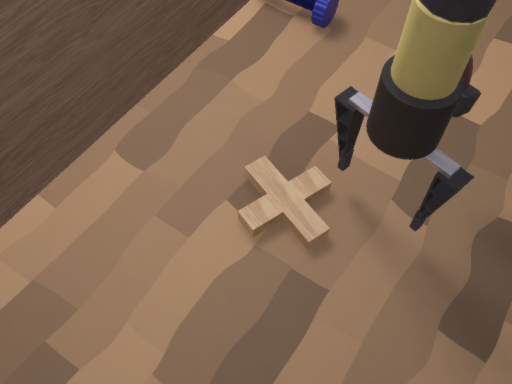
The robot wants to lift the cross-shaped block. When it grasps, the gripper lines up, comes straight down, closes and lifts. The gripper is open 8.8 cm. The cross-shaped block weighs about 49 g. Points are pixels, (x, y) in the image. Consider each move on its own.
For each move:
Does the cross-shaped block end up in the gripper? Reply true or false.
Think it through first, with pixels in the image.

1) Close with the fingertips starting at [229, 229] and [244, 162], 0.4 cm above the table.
Way in: clear.
The fingers overlap it by 1.2 cm from their tips.
They only catch its edge, so the first finger pushes it aside.
Answer: false

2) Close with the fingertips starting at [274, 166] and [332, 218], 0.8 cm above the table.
Way in: a finger hits the cross-shaped block at [270, 164].
Answer: false

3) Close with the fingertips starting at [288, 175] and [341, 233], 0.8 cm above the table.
Way in: clear.
The fingers overlap it by 0.8 cm from their tips.
Width at the pads: 2.9 cm
Once gripped, the pads press on it about 10° from head-on.
Weight: about 49 g
Center of mass: [285, 200], 2.3 cm horizontally from the middle of where it's gripped
The pads can hold that.
Answer: true
